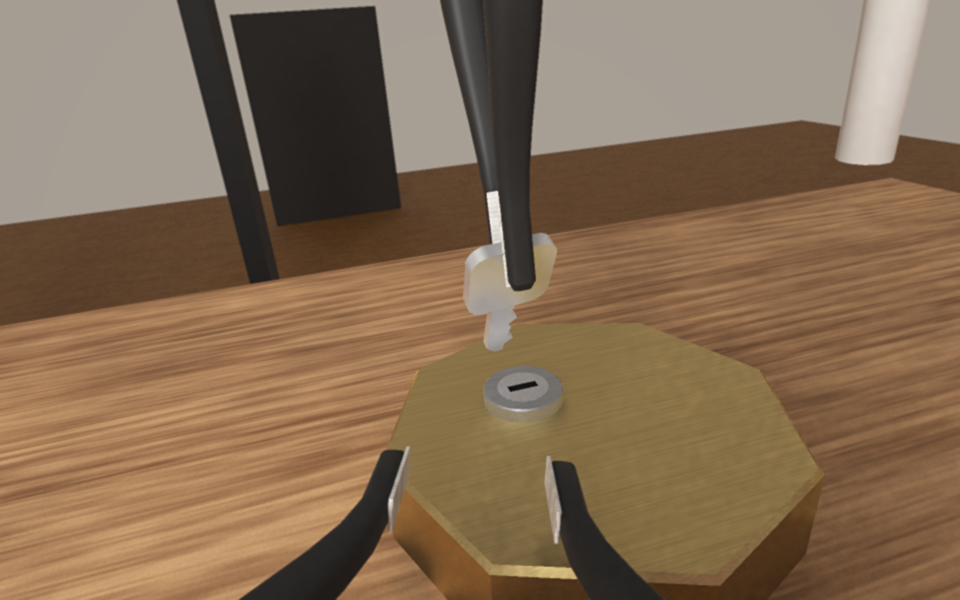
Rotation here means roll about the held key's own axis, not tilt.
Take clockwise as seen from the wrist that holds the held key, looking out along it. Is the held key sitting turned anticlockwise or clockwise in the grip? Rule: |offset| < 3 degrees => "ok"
Anticlockwise
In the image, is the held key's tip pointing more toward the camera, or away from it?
Away
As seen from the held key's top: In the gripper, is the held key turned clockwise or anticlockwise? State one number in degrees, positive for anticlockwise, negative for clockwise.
8.6
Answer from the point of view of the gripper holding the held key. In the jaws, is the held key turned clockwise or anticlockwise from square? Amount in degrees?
8.6 degrees anticlockwise
